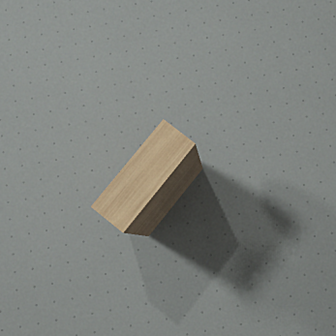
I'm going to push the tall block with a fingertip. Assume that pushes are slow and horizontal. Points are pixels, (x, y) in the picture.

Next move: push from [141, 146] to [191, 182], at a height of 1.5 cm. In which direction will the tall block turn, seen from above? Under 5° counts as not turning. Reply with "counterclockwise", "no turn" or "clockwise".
clockwise
